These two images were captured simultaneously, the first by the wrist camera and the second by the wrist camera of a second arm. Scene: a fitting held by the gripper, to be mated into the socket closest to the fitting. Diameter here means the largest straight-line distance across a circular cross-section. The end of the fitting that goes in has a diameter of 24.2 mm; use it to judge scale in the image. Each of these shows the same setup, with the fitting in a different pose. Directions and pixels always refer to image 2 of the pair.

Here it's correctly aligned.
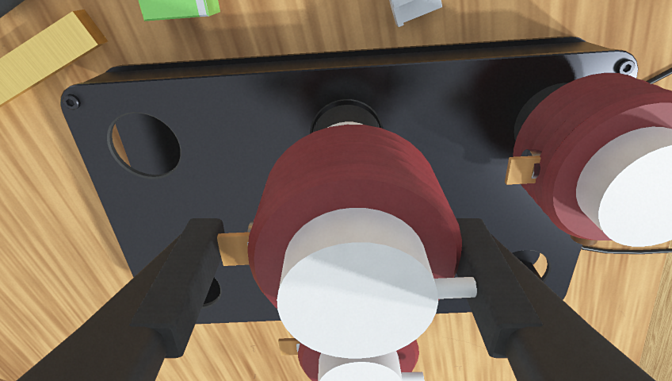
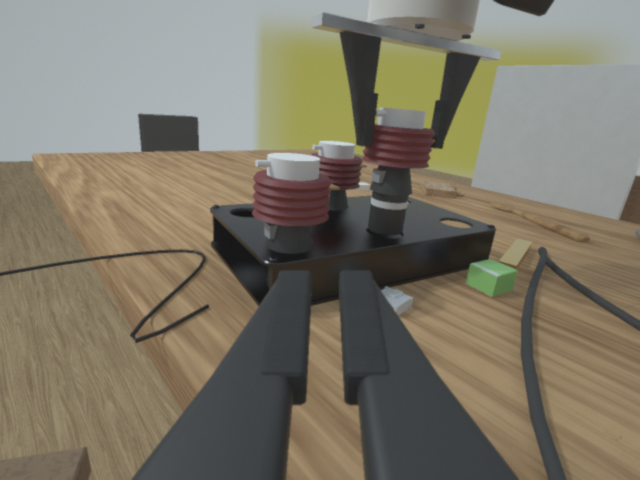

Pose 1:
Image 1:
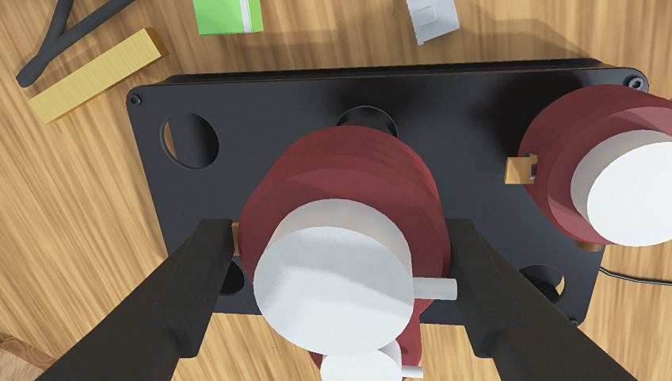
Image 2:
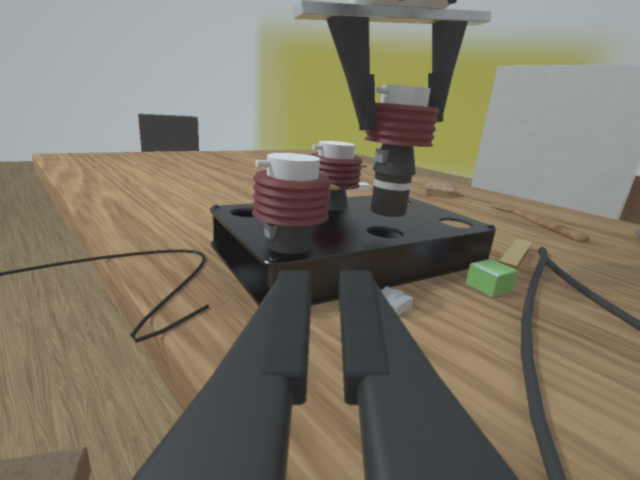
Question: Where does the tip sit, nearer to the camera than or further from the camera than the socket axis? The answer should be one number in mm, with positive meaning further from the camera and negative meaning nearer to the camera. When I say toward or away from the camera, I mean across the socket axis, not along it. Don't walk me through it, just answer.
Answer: 0
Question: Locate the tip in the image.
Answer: (388, 212)
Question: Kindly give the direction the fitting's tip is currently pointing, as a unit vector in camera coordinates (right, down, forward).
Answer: [-0.08, 0.93, 0.35]
